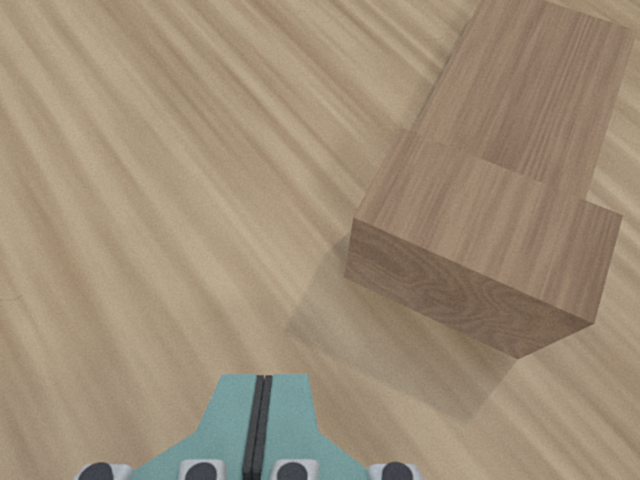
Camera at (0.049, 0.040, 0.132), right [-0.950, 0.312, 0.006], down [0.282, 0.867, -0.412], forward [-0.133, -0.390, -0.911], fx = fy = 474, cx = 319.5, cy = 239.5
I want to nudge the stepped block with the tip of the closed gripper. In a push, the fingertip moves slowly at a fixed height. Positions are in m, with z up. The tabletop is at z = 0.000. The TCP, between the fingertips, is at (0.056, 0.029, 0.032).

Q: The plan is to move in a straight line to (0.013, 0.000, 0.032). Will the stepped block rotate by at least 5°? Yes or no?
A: No
